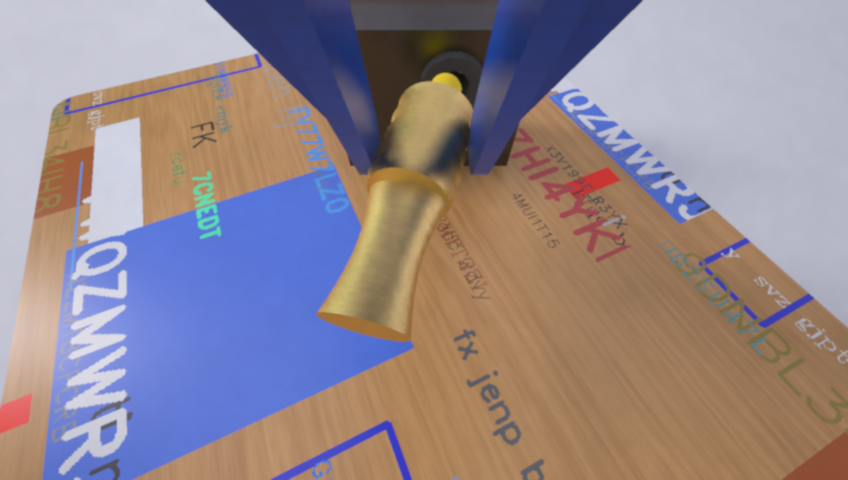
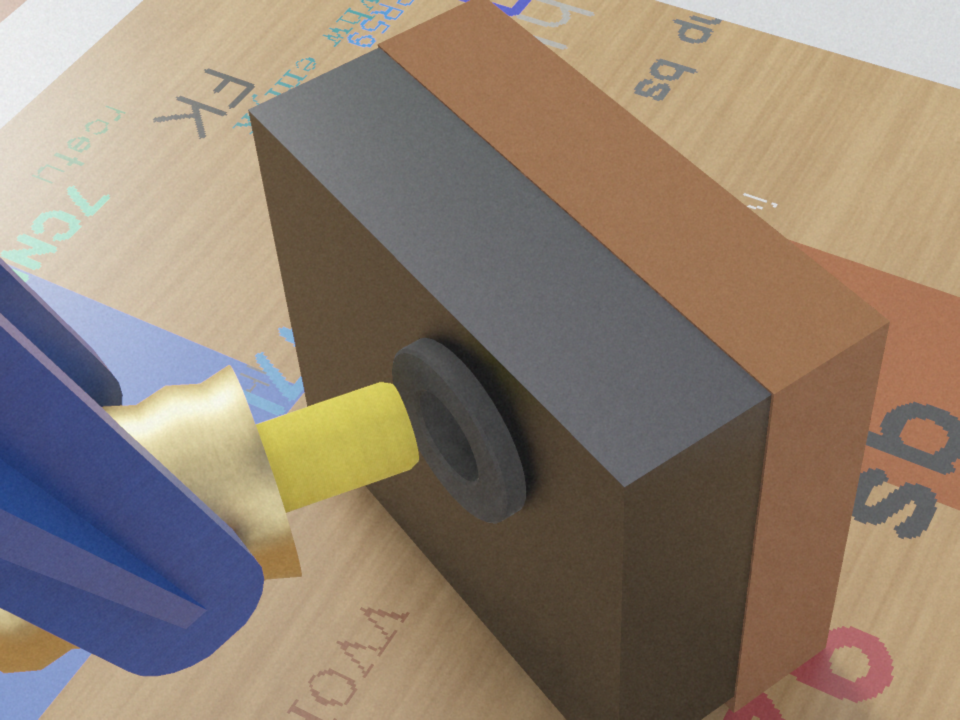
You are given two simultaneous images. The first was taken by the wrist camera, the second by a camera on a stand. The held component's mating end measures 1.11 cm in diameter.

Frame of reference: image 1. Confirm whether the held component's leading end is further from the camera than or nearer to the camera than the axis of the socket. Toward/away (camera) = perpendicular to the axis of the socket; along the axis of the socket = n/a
Nearer
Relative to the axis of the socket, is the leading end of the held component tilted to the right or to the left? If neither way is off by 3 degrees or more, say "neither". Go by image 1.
Right
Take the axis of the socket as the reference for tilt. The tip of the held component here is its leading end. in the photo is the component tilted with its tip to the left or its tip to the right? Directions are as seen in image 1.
right
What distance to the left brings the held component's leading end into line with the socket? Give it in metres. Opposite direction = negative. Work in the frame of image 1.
-0.0021
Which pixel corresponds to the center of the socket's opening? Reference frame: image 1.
[452, 88]
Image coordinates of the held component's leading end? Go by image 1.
[446, 85]
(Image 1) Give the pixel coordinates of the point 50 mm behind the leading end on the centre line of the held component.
[410, 190]
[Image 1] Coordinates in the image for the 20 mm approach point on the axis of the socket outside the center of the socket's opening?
[455, 123]
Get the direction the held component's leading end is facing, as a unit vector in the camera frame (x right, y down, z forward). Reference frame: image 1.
[0.24, -0.83, 0.49]
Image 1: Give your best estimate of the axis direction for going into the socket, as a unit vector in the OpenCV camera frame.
[0.00, -0.85, 0.52]
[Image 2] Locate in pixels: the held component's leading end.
[404, 422]
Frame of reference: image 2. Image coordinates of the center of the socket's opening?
[445, 438]
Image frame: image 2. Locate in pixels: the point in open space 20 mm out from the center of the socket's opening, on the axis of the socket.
[307, 519]
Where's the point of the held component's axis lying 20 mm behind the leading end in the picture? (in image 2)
[246, 477]
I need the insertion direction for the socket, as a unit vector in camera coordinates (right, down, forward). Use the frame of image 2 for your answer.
[0.81, -0.46, 0.36]
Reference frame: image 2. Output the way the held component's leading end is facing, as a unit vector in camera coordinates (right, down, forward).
[0.93, -0.31, 0.20]
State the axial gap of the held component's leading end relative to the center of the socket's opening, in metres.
0.0041 m
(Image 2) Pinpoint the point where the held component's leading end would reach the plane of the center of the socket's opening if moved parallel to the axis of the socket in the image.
[432, 406]
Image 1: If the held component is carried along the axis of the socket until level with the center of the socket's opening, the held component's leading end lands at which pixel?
[446, 79]
